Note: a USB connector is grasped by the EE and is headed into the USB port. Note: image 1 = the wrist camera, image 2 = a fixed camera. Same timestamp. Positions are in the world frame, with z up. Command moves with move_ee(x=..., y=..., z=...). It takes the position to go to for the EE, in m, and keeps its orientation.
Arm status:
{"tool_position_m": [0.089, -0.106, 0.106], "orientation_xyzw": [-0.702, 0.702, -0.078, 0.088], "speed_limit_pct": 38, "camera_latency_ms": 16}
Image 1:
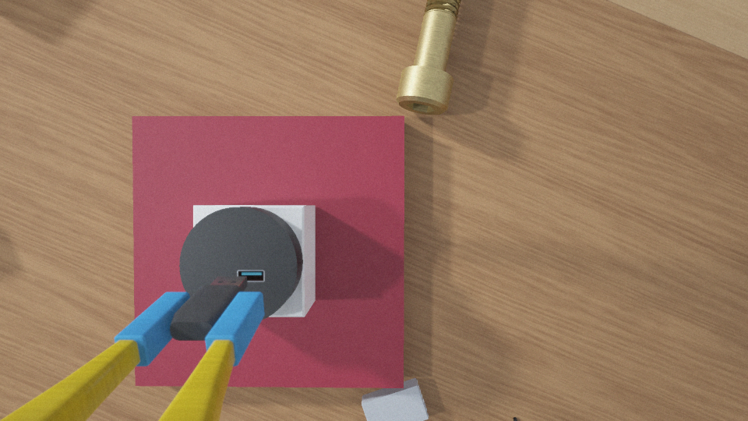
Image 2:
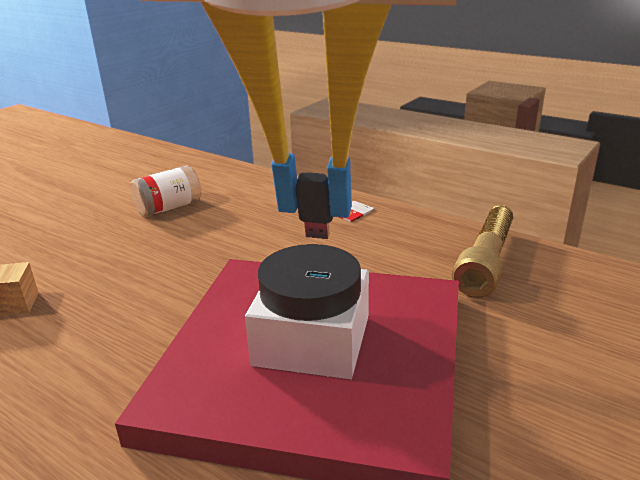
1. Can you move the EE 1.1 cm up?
move_ee(x=0.089, y=-0.106, z=0.117)
